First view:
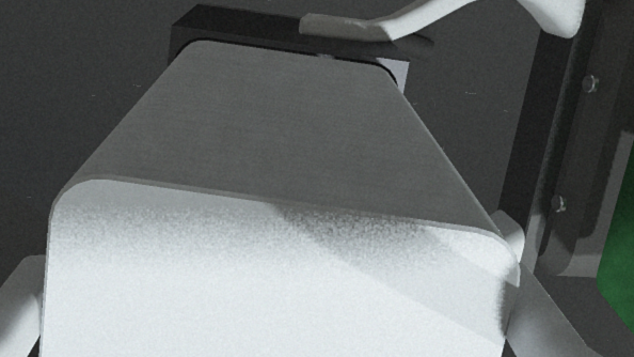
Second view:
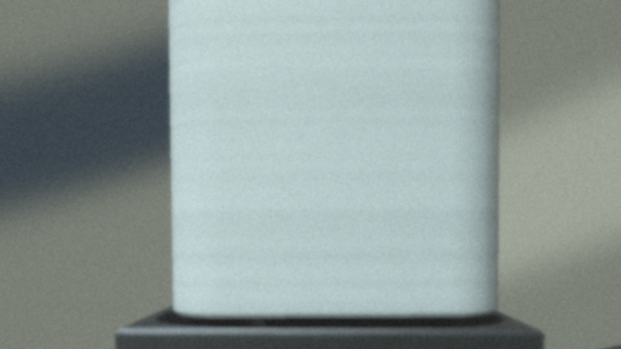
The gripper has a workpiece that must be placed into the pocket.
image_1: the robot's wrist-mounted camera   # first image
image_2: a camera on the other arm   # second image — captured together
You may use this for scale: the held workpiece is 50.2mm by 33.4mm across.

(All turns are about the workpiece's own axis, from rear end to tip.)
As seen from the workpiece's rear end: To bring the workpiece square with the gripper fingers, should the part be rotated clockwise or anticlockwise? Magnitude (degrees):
anticlockwise, 8°

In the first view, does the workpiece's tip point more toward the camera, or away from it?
away

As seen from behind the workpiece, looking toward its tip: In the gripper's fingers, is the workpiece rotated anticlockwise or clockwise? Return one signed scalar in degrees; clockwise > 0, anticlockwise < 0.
8

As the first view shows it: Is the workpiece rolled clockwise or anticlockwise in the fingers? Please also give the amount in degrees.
clockwise, 8°

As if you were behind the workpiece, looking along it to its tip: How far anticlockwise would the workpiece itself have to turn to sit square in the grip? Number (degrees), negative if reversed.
8
